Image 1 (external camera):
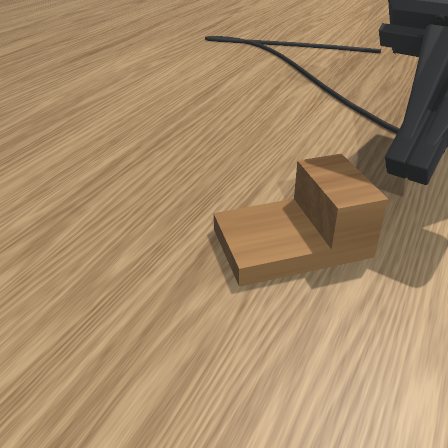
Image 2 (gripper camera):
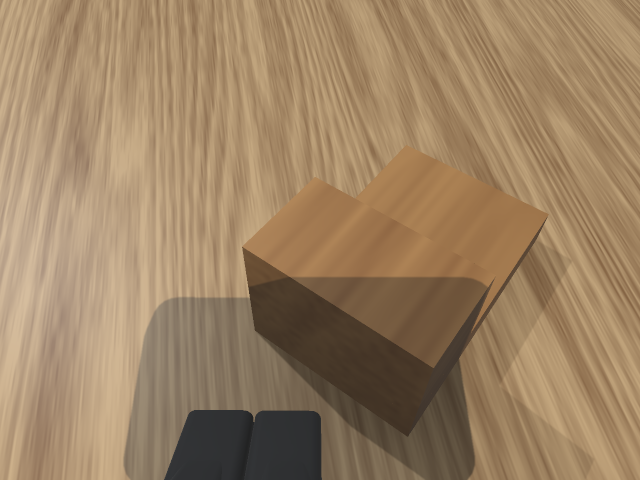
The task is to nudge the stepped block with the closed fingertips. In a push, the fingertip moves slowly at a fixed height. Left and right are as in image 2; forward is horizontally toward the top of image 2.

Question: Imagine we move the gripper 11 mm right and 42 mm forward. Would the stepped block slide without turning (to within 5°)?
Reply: No.

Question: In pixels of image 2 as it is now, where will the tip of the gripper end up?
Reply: [318, 261]

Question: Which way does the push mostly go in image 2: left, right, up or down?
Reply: up
